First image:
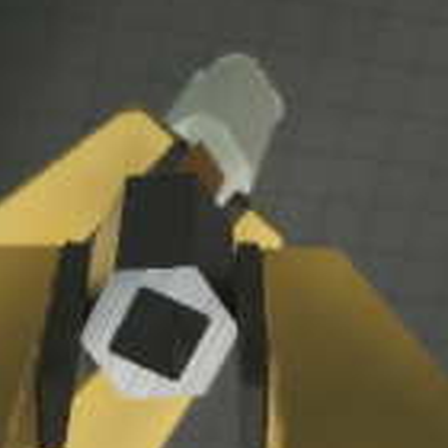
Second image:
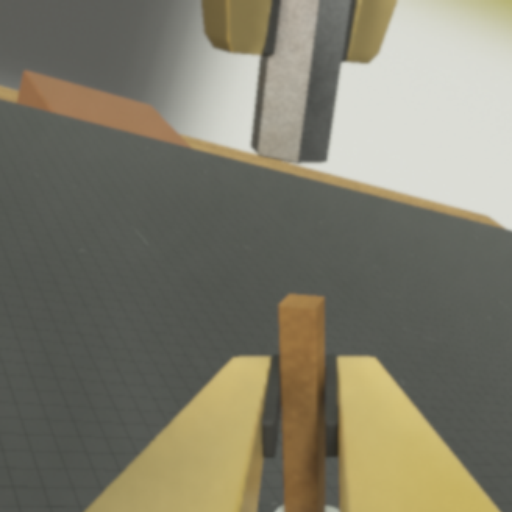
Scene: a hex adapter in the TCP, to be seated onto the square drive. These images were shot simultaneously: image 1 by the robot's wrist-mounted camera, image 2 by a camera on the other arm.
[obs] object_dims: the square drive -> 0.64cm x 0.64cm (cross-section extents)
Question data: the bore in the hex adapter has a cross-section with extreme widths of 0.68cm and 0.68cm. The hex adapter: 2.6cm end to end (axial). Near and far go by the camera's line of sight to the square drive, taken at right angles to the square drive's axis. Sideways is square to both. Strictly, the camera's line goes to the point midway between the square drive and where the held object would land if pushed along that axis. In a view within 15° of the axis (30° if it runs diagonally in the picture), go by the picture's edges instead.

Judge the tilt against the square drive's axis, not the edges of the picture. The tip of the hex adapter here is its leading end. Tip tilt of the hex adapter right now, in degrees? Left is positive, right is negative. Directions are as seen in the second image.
+9°
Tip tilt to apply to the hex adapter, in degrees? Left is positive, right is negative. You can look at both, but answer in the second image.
-9°
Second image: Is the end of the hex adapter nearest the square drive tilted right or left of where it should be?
left
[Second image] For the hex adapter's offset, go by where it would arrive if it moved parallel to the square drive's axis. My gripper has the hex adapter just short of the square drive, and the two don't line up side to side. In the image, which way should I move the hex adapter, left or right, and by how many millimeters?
Right, 1.8 mm
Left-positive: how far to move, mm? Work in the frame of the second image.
-1.8 mm
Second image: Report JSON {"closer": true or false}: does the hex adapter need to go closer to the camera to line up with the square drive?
{"closer": true}
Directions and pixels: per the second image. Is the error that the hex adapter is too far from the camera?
Yes
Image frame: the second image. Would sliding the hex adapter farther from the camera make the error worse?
Yes
